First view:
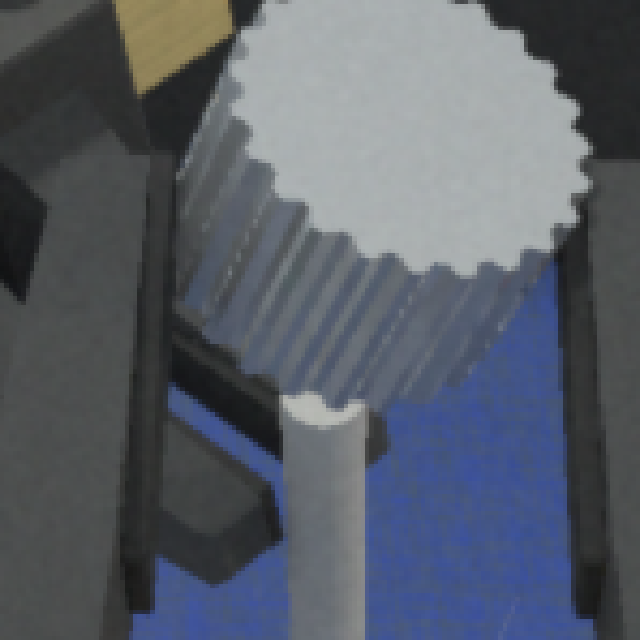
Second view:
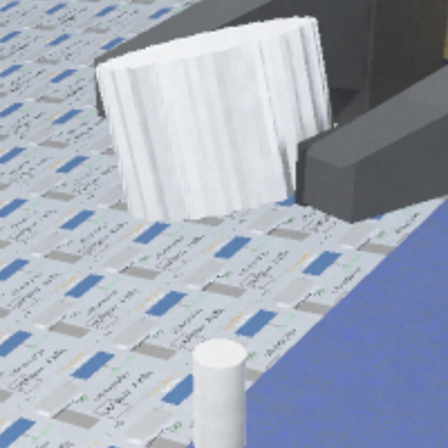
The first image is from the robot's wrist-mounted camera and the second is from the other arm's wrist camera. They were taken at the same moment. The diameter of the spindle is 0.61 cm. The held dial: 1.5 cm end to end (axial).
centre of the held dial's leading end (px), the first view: x=335, y=262
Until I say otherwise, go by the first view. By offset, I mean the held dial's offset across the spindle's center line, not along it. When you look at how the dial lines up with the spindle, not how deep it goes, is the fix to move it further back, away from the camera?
Yes
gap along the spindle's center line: 18.8 mm
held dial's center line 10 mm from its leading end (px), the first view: x=386, y=169
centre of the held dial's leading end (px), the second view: x=234, y=189
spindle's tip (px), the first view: x=323, y=391
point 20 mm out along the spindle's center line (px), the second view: x=219, y=191
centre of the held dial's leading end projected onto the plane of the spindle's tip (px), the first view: x=336, y=428
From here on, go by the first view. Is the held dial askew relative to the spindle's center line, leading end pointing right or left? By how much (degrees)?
18 degrees left
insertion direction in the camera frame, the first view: [-0.02, 0.60, 0.80]
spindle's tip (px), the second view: x=219, y=353
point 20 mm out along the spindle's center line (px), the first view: x=321, y=211
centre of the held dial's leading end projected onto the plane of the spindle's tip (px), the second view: x=233, y=339
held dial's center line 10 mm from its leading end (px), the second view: x=214, y=93
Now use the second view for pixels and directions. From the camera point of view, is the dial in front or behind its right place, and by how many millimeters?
Behind, 3.0 mm
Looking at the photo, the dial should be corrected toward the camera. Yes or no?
Yes
